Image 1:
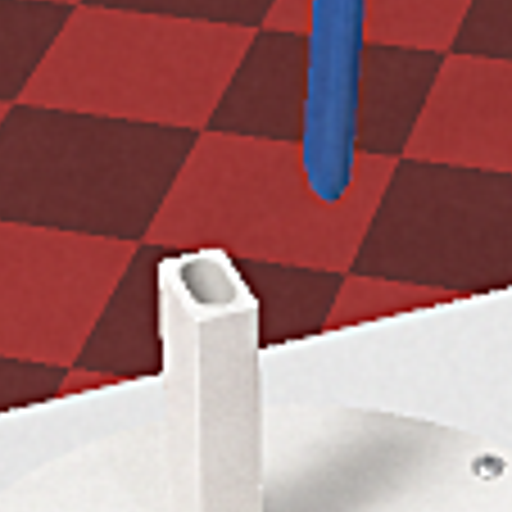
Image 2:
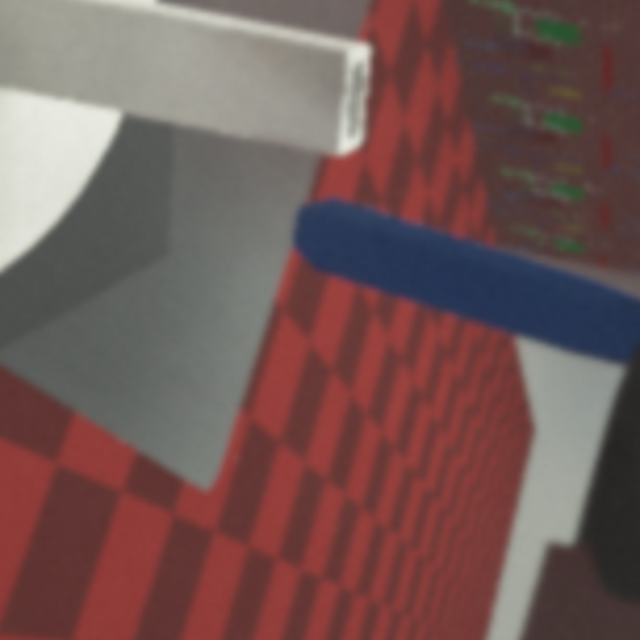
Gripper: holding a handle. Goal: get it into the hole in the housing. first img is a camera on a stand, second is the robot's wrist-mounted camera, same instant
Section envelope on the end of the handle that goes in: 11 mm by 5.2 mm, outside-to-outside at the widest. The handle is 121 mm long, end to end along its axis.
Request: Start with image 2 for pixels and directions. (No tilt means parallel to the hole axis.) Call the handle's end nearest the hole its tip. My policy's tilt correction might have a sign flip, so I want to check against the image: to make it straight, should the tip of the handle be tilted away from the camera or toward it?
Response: The tip should be tilted toward the camera.
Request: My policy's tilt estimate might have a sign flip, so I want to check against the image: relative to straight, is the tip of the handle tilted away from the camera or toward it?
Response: The tip is tilted away from the camera.
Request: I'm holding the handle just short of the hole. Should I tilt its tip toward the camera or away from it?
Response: Toward the camera.
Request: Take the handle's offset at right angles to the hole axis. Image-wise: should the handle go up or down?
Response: Up
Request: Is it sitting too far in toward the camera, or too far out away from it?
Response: Too far in toward the camera
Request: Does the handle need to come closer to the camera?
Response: No.
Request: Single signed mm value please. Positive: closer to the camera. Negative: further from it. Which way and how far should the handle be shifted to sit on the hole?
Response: -20.3
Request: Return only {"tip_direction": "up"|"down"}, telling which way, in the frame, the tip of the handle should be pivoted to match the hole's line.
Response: {"tip_direction": "down"}
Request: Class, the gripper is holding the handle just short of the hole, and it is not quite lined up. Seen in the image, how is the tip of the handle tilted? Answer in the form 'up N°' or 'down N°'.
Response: up 6.1°
